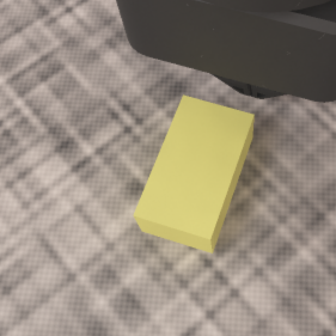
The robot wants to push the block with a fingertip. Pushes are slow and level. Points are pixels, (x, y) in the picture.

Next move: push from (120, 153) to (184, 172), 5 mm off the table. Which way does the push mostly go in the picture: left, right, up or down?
right

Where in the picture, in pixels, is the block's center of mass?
(197, 173)

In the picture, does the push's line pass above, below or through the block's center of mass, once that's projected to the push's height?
Through it

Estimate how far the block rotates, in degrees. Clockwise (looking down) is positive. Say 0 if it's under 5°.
0
